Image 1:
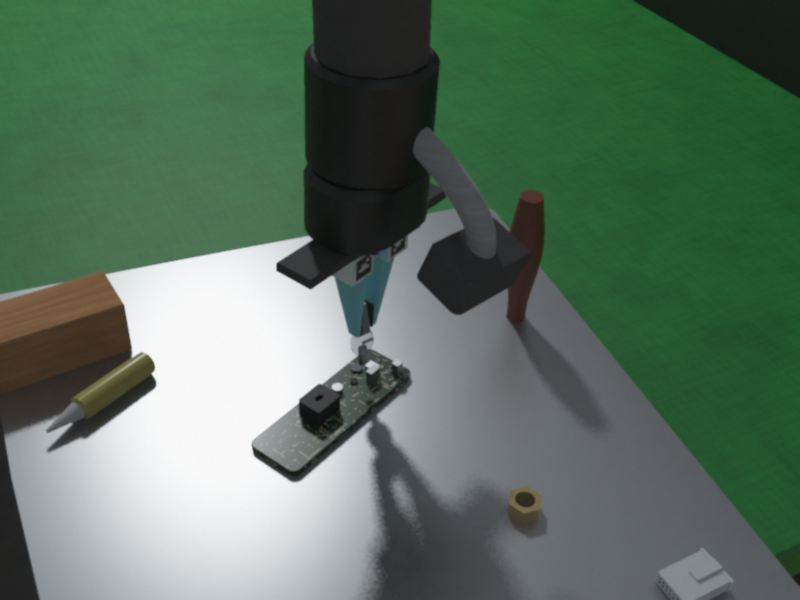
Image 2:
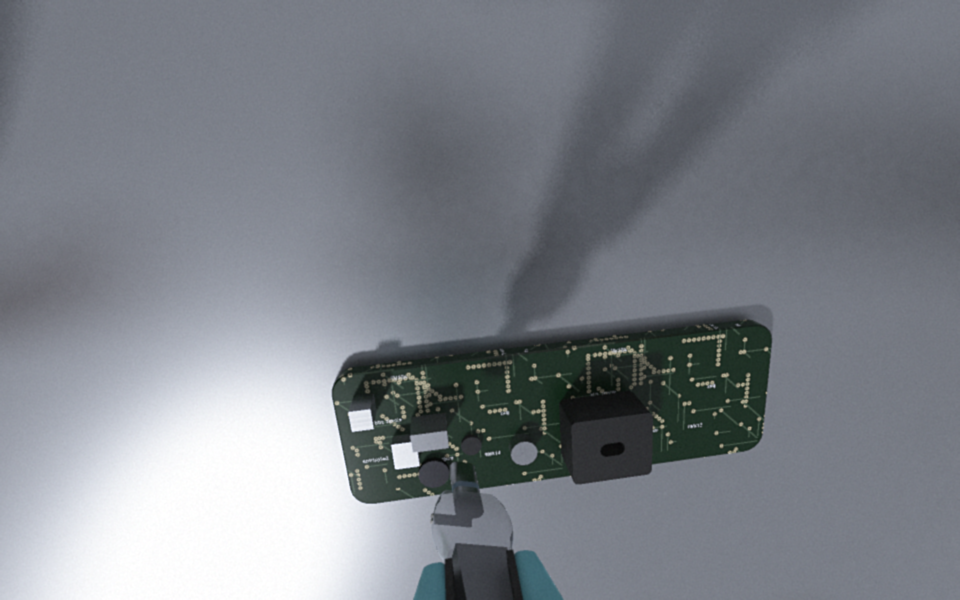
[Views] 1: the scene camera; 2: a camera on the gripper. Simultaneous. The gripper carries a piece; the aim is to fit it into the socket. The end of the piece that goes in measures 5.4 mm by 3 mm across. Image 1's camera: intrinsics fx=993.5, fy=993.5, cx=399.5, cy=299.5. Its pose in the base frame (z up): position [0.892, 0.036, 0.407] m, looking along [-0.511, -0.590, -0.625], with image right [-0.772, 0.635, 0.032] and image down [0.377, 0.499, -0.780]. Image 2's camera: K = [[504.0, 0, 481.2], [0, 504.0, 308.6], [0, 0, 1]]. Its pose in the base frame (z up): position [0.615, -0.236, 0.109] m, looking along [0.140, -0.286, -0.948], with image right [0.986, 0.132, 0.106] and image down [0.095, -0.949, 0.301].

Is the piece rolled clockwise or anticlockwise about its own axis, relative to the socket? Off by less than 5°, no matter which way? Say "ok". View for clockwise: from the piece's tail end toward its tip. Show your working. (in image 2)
Across its tip, its midline runs from [449, 466] to [474, 469]
Matched to the socket, that would run from [449, 470] to [474, 465]
So it's rolled about 18° clockwise
Answer: Clockwise
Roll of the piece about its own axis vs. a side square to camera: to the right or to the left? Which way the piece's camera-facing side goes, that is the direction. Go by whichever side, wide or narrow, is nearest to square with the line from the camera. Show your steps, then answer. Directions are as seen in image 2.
Across its tip, its midline runs from [449, 466] to [474, 469]
Square to the camera, that would run from [449, 470] to [474, 465]
So it's rolled about 21° to the right
Answer: Right
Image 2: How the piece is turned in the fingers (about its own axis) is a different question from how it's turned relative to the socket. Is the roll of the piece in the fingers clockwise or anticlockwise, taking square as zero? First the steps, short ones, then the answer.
Across its tip, its midline runs from [449, 466] to [474, 469]
Square in the fingers, that would run from [449, 470] to [474, 465]
So it's rolled about 18° clockwise
Answer: Clockwise
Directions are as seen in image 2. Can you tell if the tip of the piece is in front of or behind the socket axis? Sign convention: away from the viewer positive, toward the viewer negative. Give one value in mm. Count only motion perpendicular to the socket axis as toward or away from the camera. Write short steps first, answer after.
Image 2: tip at [462, 468], socket at [612, 449]
Image 1: tip at [363, 363], socket at [319, 397]
Let g be the gap along the axis, d the offset away from image 2's camera, and s the offset to the right in image 2
s ≈ -31.5 mm
In image 2 it looks -11.6 mm out along the axis: 0.62 g + 0.76 d + 0.16 s = -11.6
In image 1 it looks 25.8 mm across the axis (right is positive): -0.88 d - 0.47 s = 25.8
Solving: g = 4.7 mm, d = -12.5 mm
Answer: -12.5
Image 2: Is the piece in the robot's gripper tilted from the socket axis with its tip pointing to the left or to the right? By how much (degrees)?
Left, 1°
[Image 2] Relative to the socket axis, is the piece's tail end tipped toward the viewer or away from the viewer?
Away
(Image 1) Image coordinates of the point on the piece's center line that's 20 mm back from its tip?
[361, 337]
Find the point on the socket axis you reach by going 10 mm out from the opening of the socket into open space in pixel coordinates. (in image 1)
[318, 384]
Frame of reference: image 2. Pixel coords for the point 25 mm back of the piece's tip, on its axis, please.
[478, 565]
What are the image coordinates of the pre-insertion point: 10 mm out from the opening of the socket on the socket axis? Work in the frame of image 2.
[630, 477]
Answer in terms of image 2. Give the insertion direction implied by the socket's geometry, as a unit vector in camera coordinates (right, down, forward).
[-0.11, -0.30, 0.95]
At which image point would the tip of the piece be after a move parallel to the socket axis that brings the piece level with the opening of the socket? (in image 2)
[460, 454]
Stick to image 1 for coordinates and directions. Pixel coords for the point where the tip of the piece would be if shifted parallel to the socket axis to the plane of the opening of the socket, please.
[363, 369]
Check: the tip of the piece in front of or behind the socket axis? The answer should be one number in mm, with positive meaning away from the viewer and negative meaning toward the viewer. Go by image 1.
22.7
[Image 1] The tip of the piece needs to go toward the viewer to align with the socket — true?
Yes
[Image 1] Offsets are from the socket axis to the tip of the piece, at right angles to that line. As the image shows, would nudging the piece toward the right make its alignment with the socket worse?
Yes
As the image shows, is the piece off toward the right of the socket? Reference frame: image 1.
Yes
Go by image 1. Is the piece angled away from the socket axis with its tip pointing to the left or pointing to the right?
Right
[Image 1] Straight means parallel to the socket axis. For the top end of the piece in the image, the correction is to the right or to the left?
right
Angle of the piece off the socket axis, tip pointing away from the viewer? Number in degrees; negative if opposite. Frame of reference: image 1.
0
